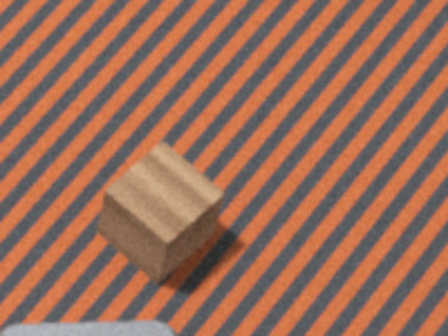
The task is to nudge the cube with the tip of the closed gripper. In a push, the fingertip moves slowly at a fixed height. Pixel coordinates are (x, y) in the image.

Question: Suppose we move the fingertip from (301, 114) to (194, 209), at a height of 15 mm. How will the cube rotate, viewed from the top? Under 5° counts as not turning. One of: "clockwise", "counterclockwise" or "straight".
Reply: clockwise
